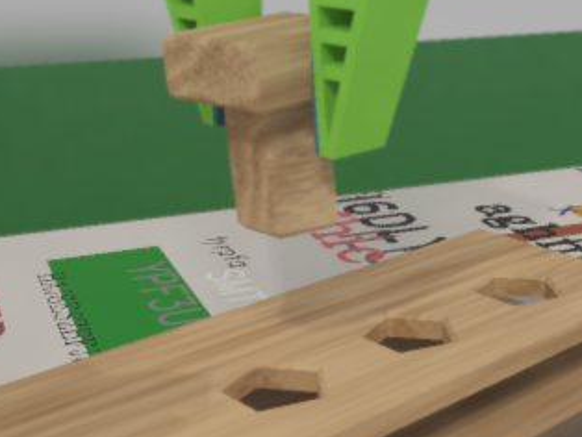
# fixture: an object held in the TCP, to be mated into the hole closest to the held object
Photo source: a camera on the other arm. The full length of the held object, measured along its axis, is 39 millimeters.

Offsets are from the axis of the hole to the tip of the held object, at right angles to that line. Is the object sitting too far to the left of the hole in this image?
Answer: No

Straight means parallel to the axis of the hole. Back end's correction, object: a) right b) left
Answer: a

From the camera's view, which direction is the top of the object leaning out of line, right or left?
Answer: Left

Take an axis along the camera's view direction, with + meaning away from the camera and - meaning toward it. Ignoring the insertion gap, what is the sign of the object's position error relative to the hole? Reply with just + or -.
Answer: +

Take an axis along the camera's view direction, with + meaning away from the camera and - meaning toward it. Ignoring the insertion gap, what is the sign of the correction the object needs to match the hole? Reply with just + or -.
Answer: -
